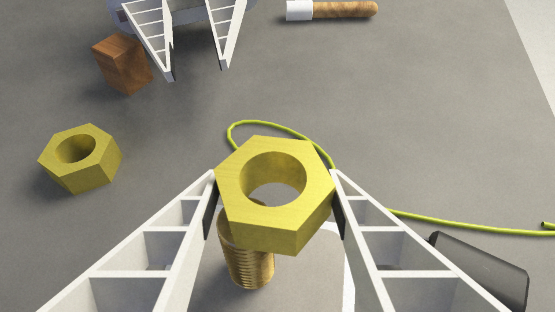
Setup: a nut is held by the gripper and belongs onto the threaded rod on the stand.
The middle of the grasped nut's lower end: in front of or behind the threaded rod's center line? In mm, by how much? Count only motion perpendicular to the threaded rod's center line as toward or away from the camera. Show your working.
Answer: Leading end at (274, 207), threaded rod at (244, 220)
Gap along the axis ≈ 5.1 mm
Pushed straight on, it lands at (275, 213)
Its miss has a component of 3.5 px away from the viewer
Scale that way ≈ 2.16 px/mm
Offset = 3.5 / 2.16 = 1.6 mm
Answer: behind, 1.6 mm
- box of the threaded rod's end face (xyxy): [217, 197, 270, 245]
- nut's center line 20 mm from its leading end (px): (272, 178)
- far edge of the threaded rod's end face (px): (243, 197)
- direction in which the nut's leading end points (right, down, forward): [0.04, 0.64, 0.76]
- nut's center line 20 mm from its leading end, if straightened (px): (274, 178)
